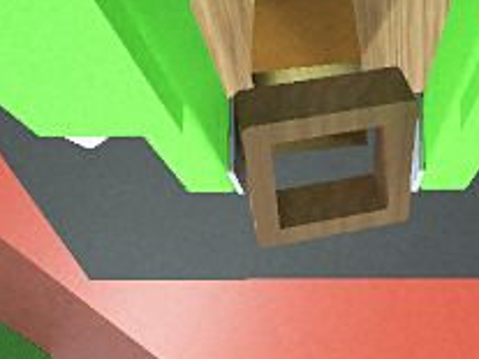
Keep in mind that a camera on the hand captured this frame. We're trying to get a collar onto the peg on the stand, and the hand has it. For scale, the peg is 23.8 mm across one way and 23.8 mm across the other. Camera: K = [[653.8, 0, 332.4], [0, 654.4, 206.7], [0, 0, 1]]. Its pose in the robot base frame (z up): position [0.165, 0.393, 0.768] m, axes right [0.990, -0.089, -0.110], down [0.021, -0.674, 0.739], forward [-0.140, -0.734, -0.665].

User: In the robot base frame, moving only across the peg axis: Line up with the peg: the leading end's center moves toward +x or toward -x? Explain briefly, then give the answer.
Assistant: Move to the right ≈ -1.5 mm, along [0.98, -0.06, -0.17]
Move away from the viewer ≈ -4.6 mm, along [-0.06, -1.00, 0.01]
x: -1.5 × 0.98 + -4.6 × -0.06 = -1.2 mm
Final answer: -x

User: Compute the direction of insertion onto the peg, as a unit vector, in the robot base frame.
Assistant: [-0.17, 0.00, -0.99]

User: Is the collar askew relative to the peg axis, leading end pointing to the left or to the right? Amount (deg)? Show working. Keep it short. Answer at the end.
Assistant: Leading end at (321, 142)
10 mm back along its center line: (331, 172)
If it were straight, that would be at (323, 173)
The difference has a component of 8.3 px to the right
At about 4.66 px/mm, that's 8.3 / 4.66 = 1.8 mm
Its rear end leans asin(1.8 / 10) = 10° that way, so its leading end points to the left
Final answer: Left, 10°

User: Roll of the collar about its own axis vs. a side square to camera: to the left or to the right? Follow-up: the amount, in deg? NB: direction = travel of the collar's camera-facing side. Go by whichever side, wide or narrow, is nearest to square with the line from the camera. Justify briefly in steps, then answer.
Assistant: Across its leading end, its midline runs from (242, 155) to (396, 129)
Square to the camera, that would run from (246, 168) to (395, 116)
So it's rolled about 13° to the right
Final answer: Right, 13°

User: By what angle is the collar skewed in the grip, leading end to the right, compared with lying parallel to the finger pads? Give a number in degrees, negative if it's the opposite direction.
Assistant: -13

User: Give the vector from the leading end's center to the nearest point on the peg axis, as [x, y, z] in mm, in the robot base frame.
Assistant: [-1.2, 4.7, 0.2]

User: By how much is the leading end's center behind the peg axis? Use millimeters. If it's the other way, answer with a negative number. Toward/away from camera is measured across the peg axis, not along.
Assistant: +4.6

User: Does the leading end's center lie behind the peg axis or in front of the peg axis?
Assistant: Behind

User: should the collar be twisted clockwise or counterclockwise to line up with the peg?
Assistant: counterclockwise

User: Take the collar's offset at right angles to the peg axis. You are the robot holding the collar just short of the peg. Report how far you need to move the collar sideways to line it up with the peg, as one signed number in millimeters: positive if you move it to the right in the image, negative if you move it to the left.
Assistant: -1.5 mm

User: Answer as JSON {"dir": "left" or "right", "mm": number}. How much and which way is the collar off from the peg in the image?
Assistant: {"dir": "right", "mm": 1.5}
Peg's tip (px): (312, 111)
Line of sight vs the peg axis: 39°
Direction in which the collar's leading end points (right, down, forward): [-0.23, -0.71, 0.67]
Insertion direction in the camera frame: [-0.06, -0.73, 0.68]
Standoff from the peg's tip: 5.6 mm
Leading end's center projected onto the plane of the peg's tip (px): (319, 126)
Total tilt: 10°
